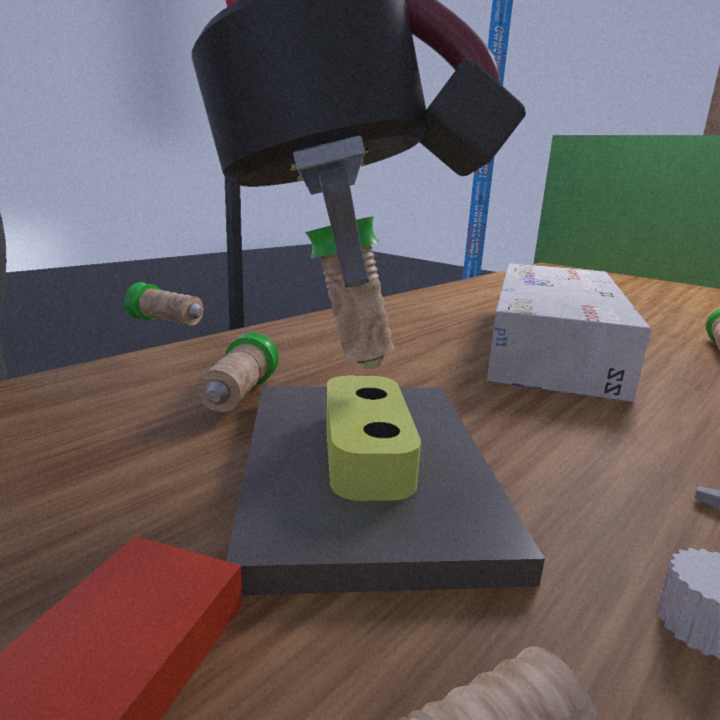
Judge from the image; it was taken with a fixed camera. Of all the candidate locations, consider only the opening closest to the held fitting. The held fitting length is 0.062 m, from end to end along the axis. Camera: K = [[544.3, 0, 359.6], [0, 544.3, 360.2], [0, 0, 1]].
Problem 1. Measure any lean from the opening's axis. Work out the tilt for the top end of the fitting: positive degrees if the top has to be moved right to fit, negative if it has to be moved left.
+16°
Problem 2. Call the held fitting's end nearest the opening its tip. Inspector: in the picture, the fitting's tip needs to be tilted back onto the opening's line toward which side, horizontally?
Left
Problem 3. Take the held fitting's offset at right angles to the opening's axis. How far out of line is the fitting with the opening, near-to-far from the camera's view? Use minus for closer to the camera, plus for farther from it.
+2.5 mm
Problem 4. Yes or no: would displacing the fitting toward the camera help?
Yes
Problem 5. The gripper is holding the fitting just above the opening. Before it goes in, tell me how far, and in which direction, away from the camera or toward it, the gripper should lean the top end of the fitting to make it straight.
6 degrees, toward the camera
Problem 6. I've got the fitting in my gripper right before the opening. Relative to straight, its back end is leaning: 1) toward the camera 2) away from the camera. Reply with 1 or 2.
2
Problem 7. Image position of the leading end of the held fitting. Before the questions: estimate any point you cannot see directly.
(372, 367)
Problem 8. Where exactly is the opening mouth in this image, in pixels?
(371, 393)
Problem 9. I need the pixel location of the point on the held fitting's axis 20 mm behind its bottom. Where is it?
(362, 322)
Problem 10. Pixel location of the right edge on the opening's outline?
(387, 394)
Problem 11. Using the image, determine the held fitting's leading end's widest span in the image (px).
15 px
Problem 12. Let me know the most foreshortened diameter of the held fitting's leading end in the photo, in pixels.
4 px
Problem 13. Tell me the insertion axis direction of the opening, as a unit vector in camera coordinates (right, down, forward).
[-0.05, 0.94, 0.33]
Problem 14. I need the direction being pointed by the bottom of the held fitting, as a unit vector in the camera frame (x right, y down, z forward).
[0.22, 0.95, 0.22]
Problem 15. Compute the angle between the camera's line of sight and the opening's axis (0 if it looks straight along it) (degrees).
67 degrees
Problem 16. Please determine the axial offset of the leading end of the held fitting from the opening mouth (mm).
11.3 mm
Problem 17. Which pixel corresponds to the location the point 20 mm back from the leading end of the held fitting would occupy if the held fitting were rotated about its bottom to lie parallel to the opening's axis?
(374, 322)
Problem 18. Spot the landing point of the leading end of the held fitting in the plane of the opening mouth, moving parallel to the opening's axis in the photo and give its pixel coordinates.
(371, 391)
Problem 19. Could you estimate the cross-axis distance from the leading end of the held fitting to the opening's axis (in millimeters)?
2.5 mm
